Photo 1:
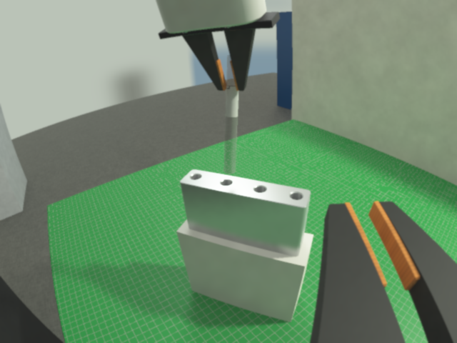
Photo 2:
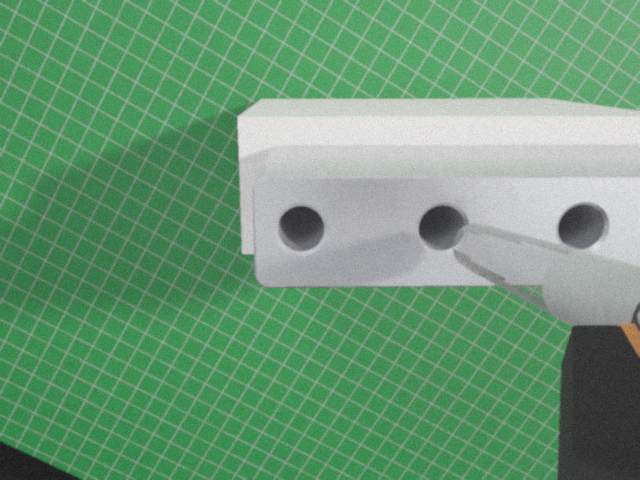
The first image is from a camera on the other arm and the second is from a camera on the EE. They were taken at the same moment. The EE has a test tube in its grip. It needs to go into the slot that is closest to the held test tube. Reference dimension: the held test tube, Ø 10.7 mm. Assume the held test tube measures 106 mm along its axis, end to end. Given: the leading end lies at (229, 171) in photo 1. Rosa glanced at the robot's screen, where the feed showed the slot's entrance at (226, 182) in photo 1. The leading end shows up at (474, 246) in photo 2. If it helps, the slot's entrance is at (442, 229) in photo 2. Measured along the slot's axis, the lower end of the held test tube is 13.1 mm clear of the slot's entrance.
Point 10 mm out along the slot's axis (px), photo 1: (225, 173)
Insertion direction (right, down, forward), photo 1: [0.06, 0.87, 0.50]
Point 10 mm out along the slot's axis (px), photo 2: (451, 239)
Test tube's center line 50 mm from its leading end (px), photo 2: (569, 284)
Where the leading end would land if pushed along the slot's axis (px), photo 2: (461, 231)
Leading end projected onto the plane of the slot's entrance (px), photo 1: (230, 183)
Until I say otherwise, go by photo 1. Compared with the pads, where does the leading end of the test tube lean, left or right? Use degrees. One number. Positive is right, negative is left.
-3
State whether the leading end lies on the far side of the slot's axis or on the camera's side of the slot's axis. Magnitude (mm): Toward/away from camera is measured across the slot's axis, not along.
Camera's side, 2.7 mm
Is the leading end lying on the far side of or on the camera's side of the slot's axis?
Camera's side
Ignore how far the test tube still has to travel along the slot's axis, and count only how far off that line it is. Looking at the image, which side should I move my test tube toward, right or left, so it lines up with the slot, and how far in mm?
Left, 3.9 mm
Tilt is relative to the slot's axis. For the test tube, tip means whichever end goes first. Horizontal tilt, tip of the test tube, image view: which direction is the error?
Left
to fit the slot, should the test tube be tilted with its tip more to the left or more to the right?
right
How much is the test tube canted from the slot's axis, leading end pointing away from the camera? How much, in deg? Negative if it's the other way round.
-7
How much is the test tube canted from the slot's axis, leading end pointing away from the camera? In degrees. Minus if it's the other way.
-7
